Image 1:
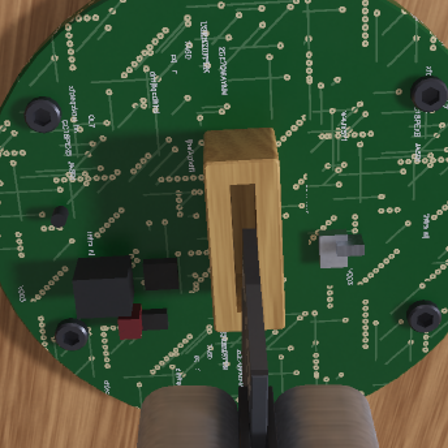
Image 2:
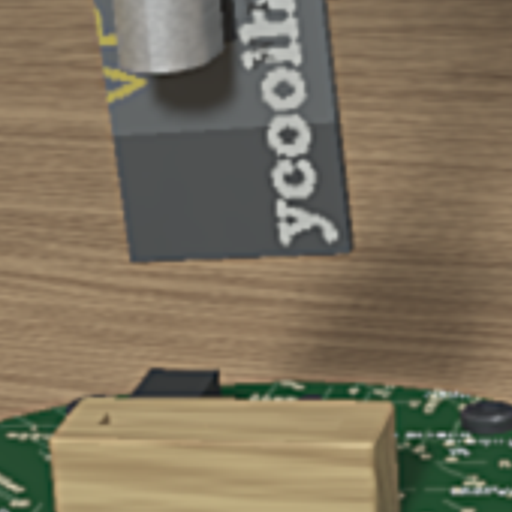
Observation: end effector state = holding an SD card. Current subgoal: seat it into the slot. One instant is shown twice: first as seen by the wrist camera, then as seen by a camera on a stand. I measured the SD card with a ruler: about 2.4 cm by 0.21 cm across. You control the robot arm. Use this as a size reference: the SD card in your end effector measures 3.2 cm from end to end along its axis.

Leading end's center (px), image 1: (248, 292)
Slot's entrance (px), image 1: (245, 249)
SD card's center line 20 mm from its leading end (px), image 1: (254, 383)
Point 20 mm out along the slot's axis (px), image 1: (250, 317)
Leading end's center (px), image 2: (241, 256)
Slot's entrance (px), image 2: (220, 419)
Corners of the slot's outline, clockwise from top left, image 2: (108, 410), (346, 414), (338, 429), (97, 425)
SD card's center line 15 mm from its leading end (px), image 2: (223, 118)
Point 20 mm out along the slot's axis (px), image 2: (206, 242)
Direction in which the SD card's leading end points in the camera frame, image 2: [0.15, 0.94, 0.29]
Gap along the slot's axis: 18 mm
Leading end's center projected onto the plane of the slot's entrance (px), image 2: (253, 420)
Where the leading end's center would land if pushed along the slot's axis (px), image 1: (244, 232)

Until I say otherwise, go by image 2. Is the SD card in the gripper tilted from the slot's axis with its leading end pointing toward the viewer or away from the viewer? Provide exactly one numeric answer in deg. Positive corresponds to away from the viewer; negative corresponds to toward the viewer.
-0.8

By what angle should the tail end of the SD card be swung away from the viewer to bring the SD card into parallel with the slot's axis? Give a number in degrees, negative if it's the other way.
-0.8

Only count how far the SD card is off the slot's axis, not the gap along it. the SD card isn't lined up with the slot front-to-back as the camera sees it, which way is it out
forward, toward the camera

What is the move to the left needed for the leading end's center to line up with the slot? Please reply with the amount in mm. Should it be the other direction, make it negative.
3

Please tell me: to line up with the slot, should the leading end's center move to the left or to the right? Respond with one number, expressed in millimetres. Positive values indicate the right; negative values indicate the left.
-3

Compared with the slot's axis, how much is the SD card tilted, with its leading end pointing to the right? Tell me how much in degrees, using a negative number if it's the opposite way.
2.8

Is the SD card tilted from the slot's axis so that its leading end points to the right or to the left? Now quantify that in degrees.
2.8° right

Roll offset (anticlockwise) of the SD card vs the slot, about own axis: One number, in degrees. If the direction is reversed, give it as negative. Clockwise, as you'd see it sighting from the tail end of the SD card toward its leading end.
-3.1
